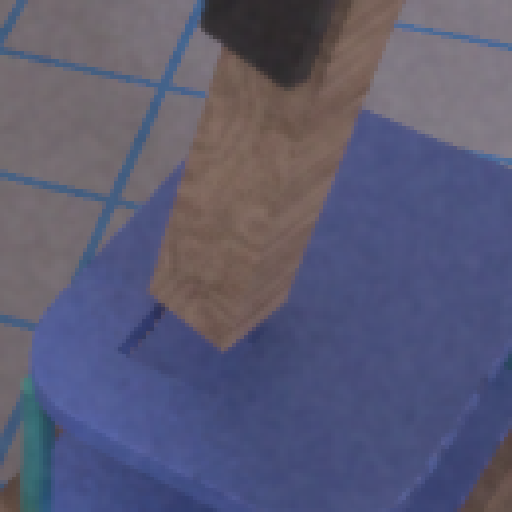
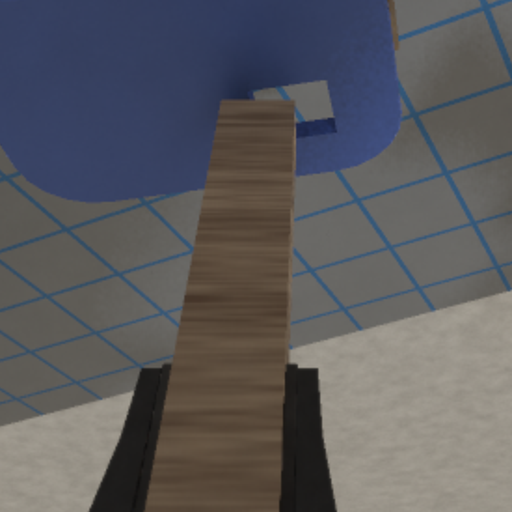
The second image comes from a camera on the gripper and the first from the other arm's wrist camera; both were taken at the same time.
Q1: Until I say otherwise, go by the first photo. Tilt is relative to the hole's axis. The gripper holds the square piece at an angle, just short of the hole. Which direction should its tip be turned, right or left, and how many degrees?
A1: Right, 8 degrees
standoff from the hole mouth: 2 mm

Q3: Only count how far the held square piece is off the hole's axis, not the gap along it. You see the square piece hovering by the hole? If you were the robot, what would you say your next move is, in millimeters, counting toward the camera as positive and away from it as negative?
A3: +6 mm

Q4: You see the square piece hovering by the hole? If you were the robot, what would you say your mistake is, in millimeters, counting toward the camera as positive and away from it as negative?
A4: -6 mm
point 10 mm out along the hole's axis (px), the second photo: (294, 152)
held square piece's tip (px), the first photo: (215, 298)

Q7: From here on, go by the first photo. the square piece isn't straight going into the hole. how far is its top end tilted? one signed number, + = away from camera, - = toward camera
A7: -3°

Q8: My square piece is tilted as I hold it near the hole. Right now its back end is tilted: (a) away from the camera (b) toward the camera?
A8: b

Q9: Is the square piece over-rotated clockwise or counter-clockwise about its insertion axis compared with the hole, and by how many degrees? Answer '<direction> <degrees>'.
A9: clockwise 9
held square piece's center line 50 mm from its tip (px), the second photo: (233, 377)
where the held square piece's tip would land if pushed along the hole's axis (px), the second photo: (259, 117)
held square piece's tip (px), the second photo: (259, 127)
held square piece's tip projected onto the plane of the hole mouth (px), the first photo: (214, 310)
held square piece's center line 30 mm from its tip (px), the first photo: (266, 153)
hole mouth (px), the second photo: (293, 112)
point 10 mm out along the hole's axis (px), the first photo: (196, 291)
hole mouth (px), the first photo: (191, 339)
